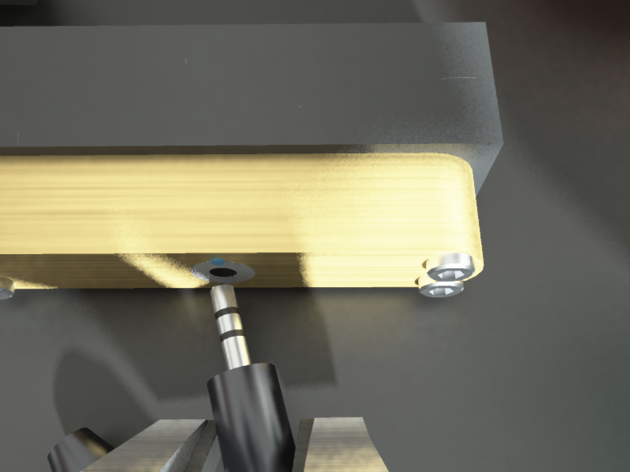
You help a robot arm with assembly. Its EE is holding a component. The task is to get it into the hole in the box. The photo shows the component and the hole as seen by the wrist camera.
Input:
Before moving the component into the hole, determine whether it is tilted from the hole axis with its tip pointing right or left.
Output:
left
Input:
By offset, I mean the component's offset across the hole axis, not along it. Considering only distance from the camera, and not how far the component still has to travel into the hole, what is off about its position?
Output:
It is too far from the camera
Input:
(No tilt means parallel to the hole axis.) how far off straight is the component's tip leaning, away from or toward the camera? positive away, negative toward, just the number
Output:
+5°
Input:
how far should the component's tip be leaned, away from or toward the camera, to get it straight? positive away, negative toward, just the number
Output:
-5°
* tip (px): (220, 286)
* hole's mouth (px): (223, 272)
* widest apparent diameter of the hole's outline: 28 px
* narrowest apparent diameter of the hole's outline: 9 px
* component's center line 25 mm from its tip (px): (259, 455)
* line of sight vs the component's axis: 67°
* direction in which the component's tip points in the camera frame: [-0.27, -0.86, 0.43]
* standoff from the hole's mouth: 1.7 mm
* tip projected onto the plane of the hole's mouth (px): (221, 275)
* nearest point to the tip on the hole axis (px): (222, 283)
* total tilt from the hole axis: 16°
